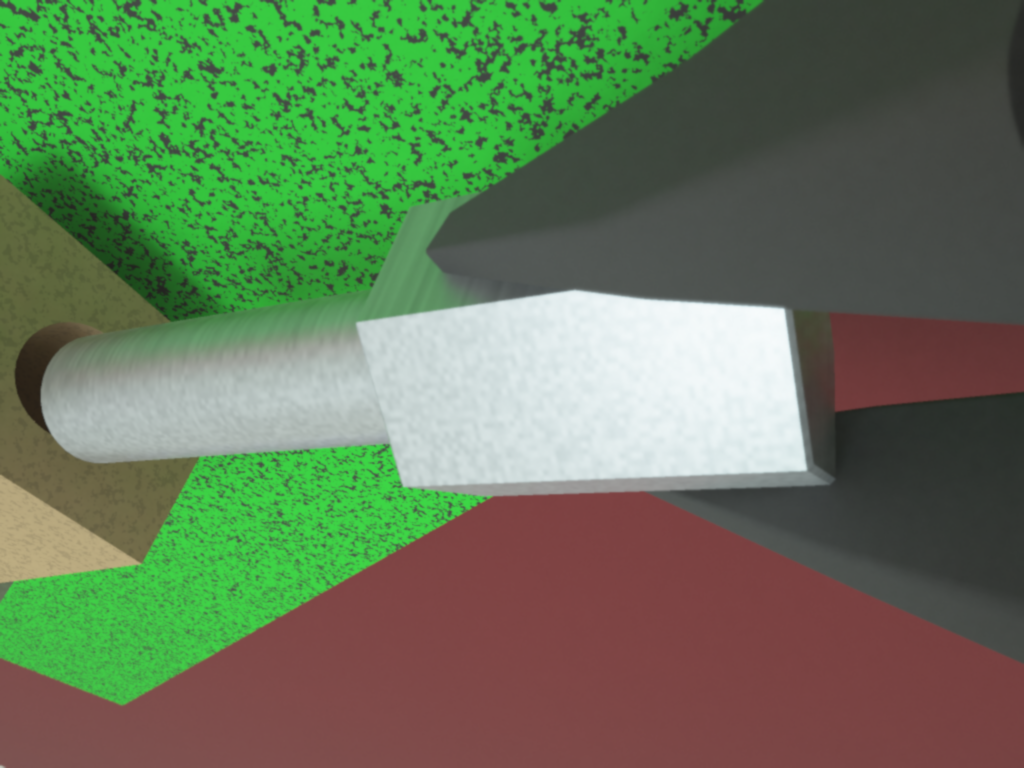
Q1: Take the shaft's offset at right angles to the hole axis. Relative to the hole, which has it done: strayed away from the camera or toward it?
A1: toward
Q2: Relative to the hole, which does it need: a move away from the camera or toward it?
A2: away
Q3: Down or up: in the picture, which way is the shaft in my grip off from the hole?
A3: down
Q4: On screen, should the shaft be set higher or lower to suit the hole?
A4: higher
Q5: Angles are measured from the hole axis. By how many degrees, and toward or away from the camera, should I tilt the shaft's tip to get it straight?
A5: 5 degrees, away from the camera.
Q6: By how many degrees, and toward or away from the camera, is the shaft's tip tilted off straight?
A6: 5 degrees, toward the camera.
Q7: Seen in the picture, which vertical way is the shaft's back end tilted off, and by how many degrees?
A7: Down, 8°
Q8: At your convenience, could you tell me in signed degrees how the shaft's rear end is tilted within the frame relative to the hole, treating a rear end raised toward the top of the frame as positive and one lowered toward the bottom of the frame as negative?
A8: -8°
